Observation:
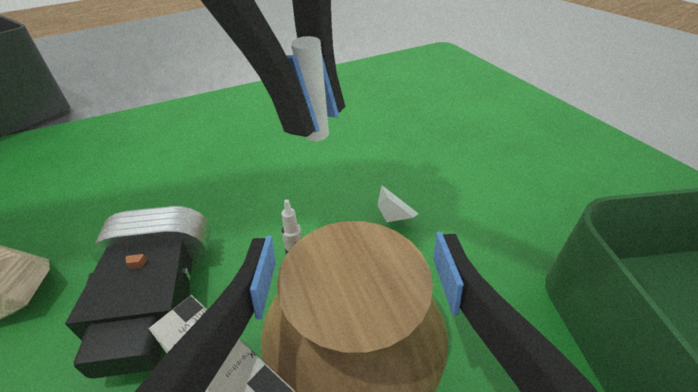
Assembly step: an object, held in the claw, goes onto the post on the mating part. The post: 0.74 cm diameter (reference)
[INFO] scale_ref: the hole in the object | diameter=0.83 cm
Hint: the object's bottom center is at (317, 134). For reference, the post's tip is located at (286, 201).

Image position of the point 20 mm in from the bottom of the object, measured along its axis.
(312, 97)
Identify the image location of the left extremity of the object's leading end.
(305, 135)
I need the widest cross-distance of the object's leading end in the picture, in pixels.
24
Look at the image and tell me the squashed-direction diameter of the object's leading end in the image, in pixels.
14
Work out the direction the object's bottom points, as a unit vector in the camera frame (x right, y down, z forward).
[0.04, 0.71, 0.71]
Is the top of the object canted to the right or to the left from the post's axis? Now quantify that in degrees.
2° left
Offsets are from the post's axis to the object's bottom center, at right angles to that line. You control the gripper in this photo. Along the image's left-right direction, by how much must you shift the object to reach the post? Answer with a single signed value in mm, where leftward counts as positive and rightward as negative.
+18.3 mm
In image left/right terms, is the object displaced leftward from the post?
No
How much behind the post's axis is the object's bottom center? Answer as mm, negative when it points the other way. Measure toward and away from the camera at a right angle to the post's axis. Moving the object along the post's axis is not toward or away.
15.9
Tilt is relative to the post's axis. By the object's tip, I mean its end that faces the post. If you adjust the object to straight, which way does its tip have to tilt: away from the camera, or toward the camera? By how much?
Toward the camera, 2 degrees
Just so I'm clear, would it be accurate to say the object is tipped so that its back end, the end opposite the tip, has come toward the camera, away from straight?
Yes
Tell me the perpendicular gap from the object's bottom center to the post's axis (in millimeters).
24.3
